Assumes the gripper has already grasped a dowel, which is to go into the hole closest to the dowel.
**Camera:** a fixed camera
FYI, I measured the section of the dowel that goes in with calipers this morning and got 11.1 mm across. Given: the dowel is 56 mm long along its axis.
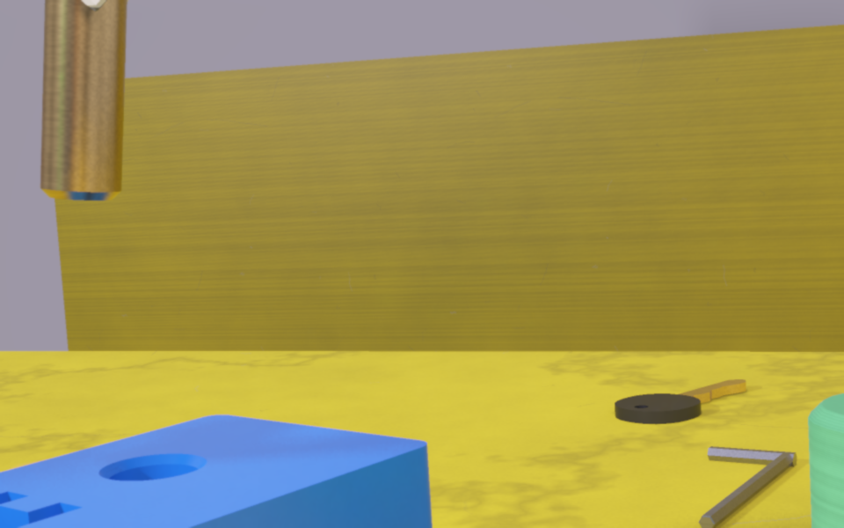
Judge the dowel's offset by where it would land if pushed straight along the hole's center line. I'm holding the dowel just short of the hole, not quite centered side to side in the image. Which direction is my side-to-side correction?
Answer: Rightward.
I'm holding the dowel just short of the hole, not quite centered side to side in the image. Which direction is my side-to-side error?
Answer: Leftward.
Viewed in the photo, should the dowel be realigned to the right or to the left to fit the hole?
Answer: Right
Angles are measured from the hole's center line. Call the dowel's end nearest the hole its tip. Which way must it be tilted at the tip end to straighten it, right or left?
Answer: right
